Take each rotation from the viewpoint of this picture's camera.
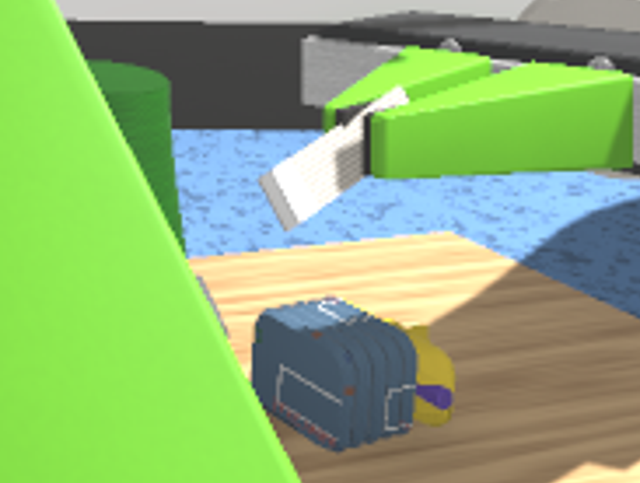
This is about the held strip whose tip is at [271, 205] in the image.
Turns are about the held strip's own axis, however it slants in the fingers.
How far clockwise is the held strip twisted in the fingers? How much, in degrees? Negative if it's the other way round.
-22.0
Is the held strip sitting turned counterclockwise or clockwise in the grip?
counterclockwise
